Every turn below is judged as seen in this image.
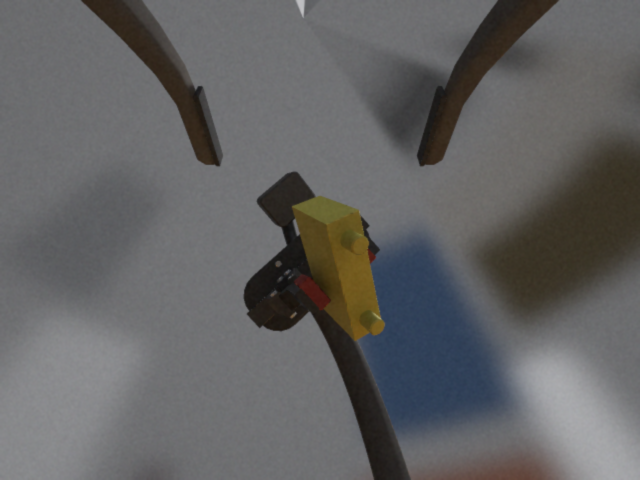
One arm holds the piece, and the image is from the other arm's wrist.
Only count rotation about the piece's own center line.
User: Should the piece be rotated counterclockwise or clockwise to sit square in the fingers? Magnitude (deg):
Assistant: counterclockwise, 20°
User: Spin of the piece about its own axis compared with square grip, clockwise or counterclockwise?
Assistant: clockwise
